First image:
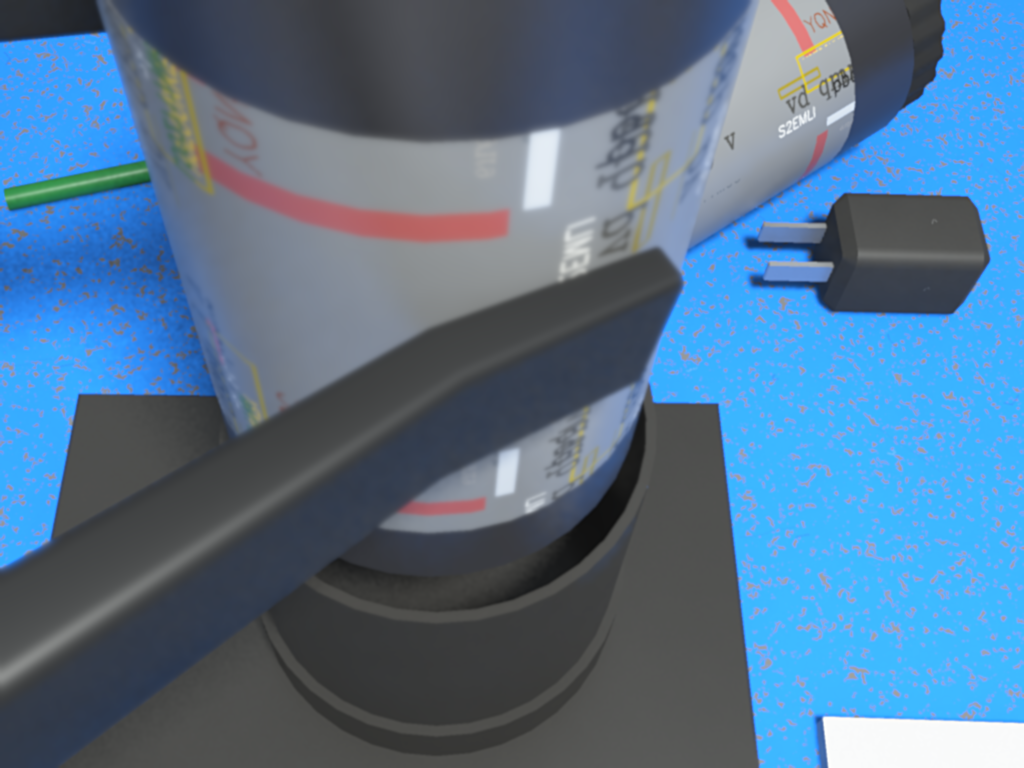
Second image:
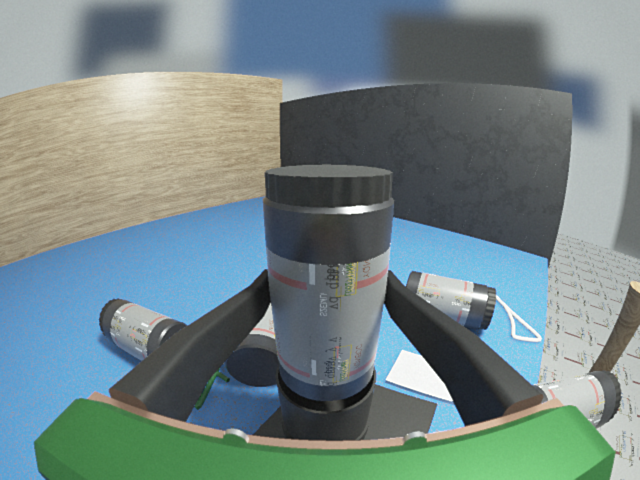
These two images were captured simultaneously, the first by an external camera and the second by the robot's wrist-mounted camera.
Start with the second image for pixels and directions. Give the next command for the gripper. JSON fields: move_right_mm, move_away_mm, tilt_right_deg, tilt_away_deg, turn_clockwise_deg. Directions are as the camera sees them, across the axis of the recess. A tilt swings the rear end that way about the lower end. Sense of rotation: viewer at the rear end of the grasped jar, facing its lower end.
{"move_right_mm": -0.1, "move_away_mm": 1.4, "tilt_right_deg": 0, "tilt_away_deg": 0, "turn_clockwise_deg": 0}
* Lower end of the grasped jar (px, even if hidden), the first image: [432, 391]
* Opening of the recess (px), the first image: [440, 415]
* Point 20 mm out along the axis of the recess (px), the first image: [440, 351]
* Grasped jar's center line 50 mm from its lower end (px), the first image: [432, 189]
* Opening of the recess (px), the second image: [326, 372]
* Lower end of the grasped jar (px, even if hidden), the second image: [326, 365]
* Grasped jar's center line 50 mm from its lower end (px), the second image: [327, 308]
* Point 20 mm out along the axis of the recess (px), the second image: [326, 353]
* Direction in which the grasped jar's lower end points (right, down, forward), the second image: [0.00, 0.94, 0.35]
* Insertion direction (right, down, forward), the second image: [0.00, 0.94, 0.35]
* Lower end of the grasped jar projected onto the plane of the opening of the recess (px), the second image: [326, 374]
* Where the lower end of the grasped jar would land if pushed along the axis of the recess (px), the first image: [433, 418]
